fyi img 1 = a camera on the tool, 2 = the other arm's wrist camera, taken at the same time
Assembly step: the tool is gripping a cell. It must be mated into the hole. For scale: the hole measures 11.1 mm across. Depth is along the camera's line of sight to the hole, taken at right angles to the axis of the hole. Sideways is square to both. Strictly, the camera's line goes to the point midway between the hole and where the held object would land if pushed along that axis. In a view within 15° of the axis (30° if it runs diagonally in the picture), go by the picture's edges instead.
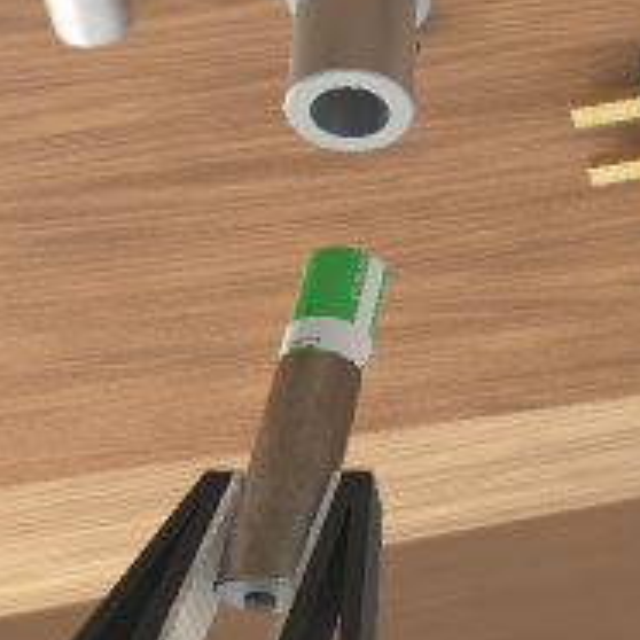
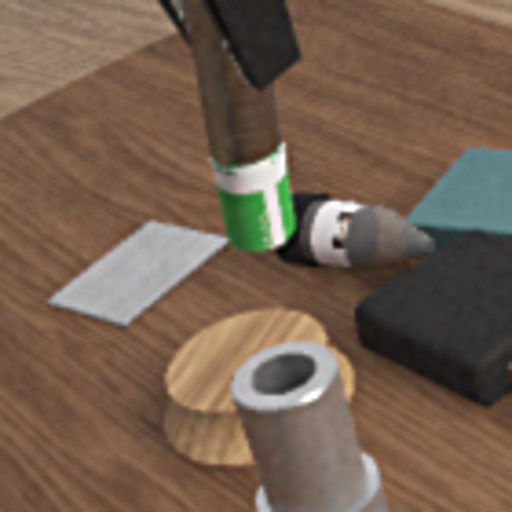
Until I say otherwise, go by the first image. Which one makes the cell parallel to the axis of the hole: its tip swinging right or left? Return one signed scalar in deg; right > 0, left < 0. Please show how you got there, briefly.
Tip at (348, 267)
30 mm back along its center line: (292, 477)
If it were straight, that would be at (333, 475)
The difference has a component of 41.2 px left
At about 8.98 px/mm, that's 41.2 / 8.98 = 4.6 mm
Its tail end leans asin(4.6 / 30) = 9° that way, so its tip points right
Answer: -9
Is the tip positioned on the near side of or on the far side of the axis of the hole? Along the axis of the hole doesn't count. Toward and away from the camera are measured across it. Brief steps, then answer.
The first image: tip at (348, 267), hole at (350, 113)
The second image: tip at (261, 231), hole at (283, 373)
Let g be the gap along the axis, d the offset away from the first image's camera, and s the offset to the right in the first image
s ≈ 1.2 mm
In the first image it looks 20.6 mm out along the axis: 0.74 g + 0.67 d = 20.6
In the second image it looks 2.6 mm across the axis (right is positive): 0.99 d - 0.15 s = 2.6
Solving: g = 25.3 mm, d = 2.8 mm
Answer: Far side
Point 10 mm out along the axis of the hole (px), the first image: (346, 166)
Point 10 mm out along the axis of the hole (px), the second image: (268, 322)
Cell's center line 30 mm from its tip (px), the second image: (232, 60)
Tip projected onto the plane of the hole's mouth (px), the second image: (296, 363)
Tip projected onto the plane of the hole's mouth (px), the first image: (357, 126)
